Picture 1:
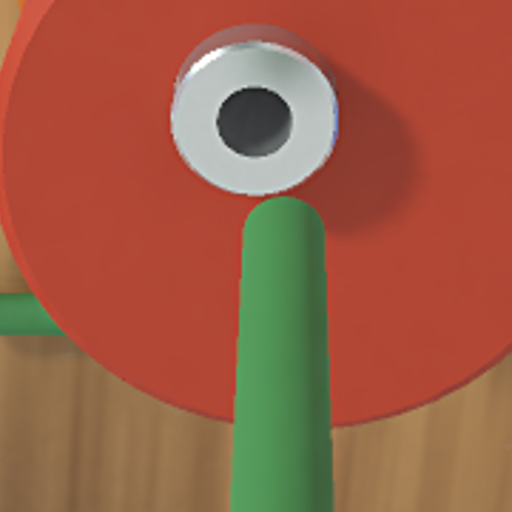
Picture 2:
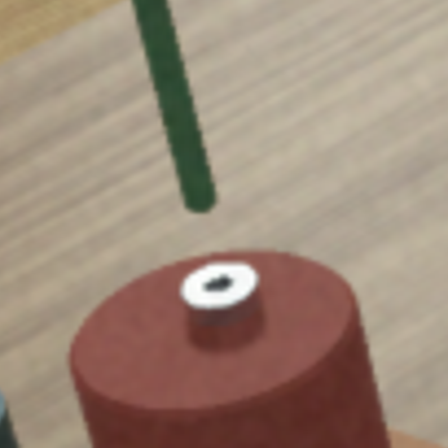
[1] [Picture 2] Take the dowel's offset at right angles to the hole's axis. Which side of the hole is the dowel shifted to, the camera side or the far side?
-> The camera side, 2.6 mm.

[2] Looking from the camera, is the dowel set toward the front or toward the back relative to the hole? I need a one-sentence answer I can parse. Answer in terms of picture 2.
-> It is set toward the front.

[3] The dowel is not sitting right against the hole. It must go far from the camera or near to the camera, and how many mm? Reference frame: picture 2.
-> Far from the camera, by 2.6 mm.
